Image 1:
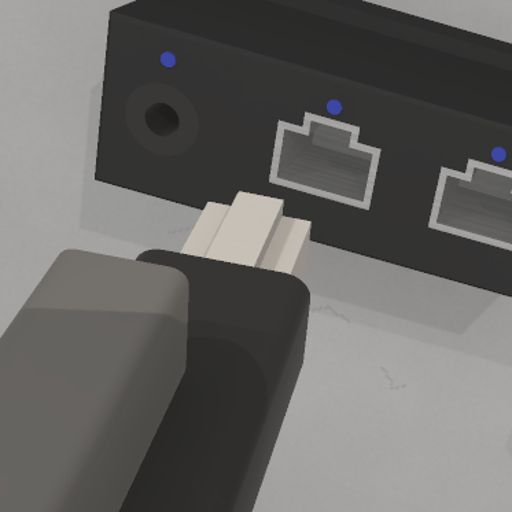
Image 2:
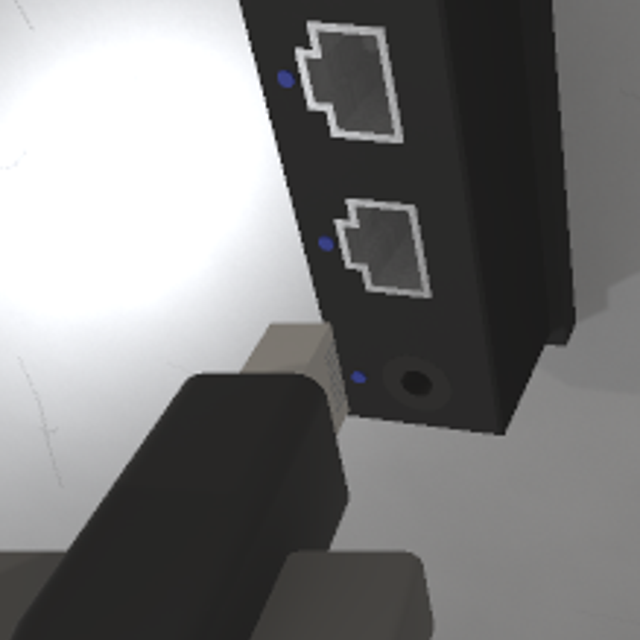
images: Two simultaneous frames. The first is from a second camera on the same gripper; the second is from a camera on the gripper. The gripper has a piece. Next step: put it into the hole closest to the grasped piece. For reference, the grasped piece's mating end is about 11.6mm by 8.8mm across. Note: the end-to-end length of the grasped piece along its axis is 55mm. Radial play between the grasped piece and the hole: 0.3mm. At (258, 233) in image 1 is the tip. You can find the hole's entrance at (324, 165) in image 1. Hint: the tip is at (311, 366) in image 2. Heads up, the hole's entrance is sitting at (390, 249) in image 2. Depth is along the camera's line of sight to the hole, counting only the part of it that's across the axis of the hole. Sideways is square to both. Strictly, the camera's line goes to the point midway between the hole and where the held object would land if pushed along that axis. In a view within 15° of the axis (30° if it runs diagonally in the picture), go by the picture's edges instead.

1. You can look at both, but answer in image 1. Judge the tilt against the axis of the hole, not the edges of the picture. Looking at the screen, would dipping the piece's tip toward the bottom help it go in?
Yes

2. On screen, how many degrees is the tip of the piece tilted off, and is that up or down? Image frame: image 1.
11.3°, up

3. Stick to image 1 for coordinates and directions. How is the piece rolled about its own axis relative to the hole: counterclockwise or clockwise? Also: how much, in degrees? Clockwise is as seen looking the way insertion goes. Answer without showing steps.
1.4° counterclockwise

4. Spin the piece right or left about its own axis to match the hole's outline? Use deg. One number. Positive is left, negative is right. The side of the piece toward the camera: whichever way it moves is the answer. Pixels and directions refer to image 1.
-1.4

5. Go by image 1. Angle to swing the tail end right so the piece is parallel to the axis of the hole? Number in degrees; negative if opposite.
-4.4

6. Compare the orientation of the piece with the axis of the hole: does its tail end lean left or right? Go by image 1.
right
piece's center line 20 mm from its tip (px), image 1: (208, 342)
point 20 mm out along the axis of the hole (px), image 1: (272, 219)
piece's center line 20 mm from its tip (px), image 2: (254, 473)
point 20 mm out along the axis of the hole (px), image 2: (325, 342)
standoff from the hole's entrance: 24.3 mm
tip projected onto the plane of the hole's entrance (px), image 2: (391, 250)
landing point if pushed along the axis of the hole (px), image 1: (323, 166)

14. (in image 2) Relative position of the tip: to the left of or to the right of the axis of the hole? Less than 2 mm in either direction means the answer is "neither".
neither

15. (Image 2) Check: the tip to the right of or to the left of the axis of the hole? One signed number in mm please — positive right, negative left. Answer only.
0.2
